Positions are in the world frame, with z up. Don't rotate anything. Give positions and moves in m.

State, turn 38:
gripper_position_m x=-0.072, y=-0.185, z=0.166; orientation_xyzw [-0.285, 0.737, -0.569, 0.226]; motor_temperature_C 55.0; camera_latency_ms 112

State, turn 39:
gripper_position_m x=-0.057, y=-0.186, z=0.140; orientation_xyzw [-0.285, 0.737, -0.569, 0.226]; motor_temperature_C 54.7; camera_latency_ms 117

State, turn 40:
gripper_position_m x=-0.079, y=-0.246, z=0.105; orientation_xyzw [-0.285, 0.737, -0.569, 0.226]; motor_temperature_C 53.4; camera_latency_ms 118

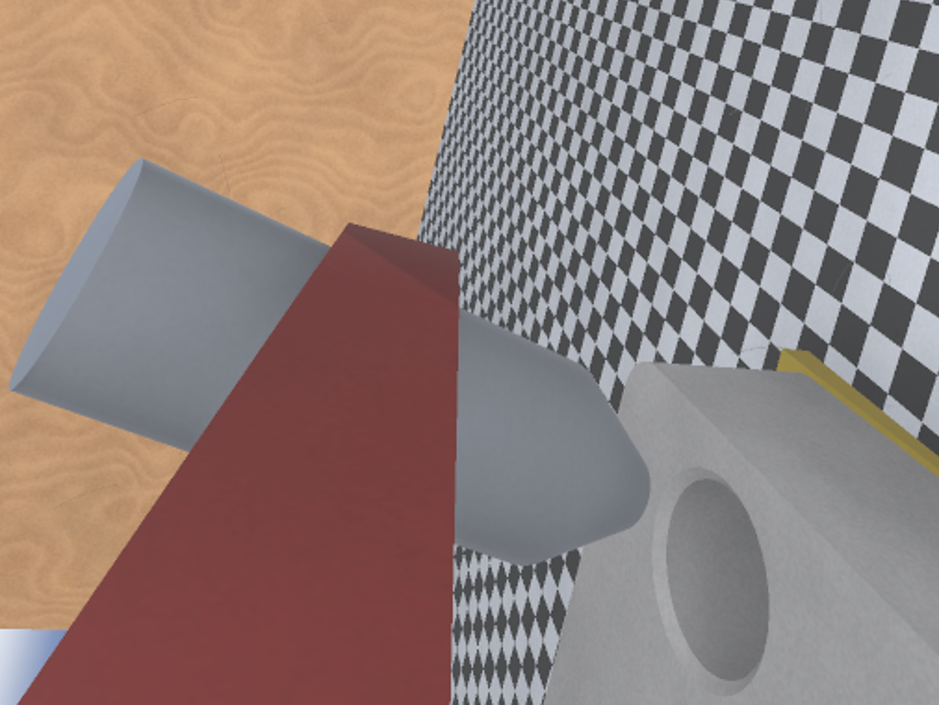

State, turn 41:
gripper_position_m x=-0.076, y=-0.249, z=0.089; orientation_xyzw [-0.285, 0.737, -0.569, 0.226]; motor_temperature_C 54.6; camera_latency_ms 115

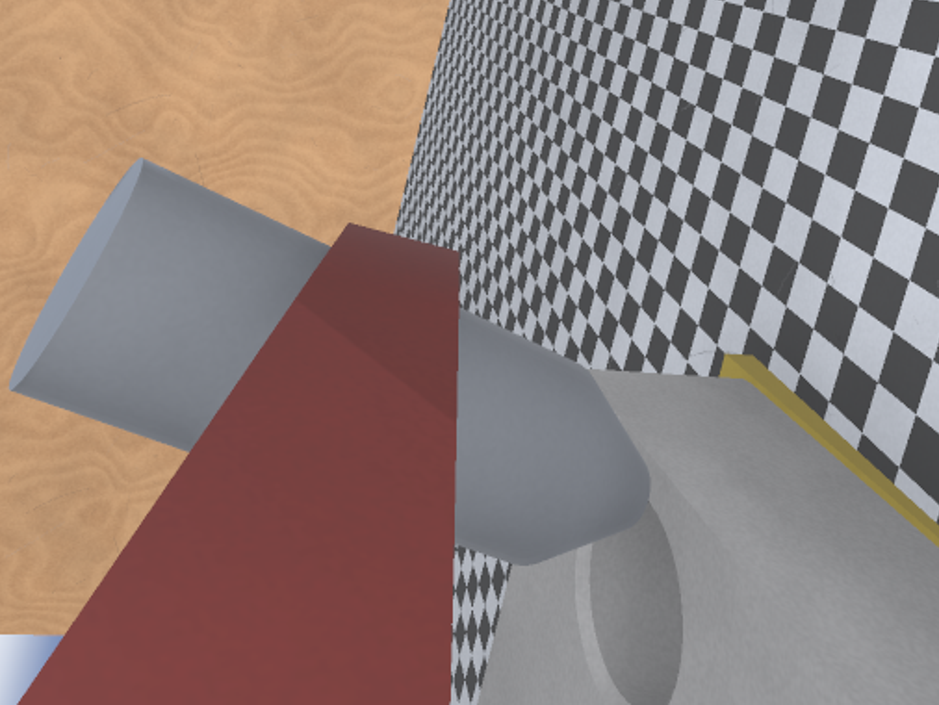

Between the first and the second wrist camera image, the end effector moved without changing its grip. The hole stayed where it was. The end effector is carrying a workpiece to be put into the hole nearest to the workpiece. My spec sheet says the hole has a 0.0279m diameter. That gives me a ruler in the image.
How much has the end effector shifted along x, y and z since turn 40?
x=0.003, y=-0.003, z=-0.016
